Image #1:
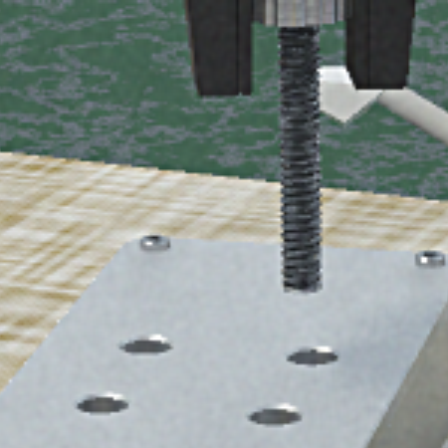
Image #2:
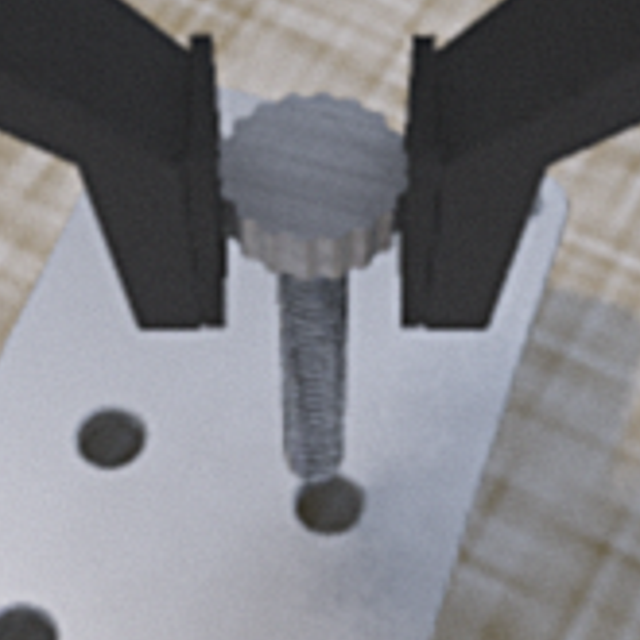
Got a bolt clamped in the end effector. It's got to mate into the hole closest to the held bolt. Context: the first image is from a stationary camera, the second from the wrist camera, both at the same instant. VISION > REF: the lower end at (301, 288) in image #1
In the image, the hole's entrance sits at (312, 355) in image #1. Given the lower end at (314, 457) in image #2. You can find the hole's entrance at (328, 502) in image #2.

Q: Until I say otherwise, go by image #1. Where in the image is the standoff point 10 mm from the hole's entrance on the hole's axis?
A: (312, 287)
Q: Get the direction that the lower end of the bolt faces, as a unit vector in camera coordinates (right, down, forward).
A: [0.03, 0.91, 0.42]
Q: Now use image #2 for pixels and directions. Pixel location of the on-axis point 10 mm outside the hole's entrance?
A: (329, 456)
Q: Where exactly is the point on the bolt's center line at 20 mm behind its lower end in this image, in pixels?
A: (313, 339)
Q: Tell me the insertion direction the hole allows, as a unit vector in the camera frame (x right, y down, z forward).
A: [-0.01, 0.44, 0.90]
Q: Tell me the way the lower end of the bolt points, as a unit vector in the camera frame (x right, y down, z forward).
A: [-0.01, 0.48, 0.88]
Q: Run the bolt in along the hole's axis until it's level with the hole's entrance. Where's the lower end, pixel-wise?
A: (314, 502)
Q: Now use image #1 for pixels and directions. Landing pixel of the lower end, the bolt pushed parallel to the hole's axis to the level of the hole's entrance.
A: (302, 356)
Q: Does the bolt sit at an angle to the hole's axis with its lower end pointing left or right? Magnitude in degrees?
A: 0°
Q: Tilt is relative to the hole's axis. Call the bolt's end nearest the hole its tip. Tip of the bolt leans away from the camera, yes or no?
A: No
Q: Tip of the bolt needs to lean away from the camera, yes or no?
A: Yes
